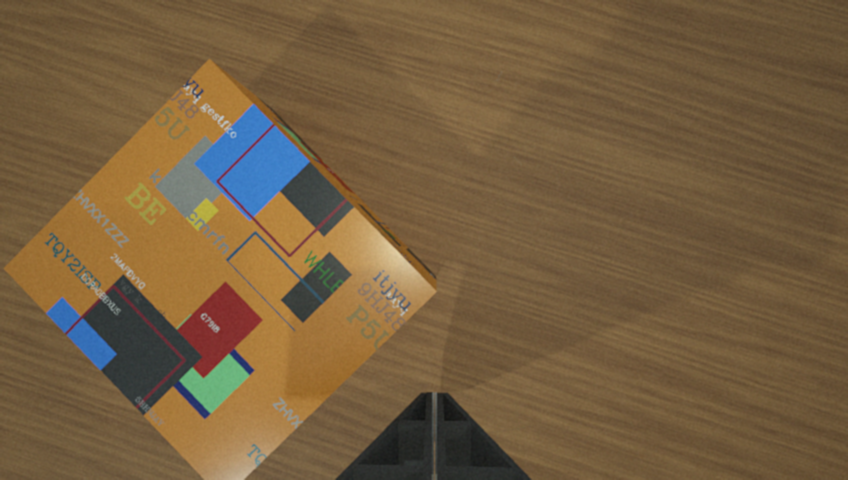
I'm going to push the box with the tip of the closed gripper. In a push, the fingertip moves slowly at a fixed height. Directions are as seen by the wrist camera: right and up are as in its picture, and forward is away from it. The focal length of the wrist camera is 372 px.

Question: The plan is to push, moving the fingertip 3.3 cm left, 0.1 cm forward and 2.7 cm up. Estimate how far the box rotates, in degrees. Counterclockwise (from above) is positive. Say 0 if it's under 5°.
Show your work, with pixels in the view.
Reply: The push goes from [434, 410] to [328, 323].
In the view, it goes mostly left.
The center of mass is at [251, 272]. Projected to the push's height, it's at [262, 270].
The push's line passes through the center of mass.
Pushing left, through the center of mass, slides it with almost no turn.
Answer: 0

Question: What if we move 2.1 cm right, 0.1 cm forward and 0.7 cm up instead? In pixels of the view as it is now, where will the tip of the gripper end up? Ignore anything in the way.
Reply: [500, 385]

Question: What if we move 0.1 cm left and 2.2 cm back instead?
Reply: [434, 450]

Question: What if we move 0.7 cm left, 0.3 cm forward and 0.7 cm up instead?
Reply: [413, 385]

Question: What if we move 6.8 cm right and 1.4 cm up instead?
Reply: [654, 364]

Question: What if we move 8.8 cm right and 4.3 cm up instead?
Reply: [718, 271]
